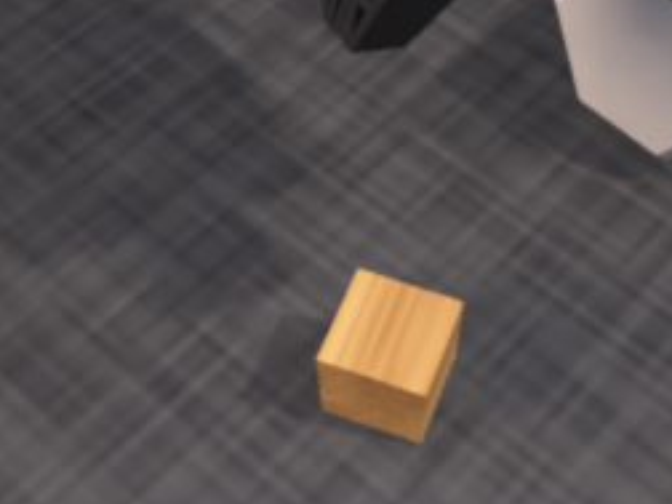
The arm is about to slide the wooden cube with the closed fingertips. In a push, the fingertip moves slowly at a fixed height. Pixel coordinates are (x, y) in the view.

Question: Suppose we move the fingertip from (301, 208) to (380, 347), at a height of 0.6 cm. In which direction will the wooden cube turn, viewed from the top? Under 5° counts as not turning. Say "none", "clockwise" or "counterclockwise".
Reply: none
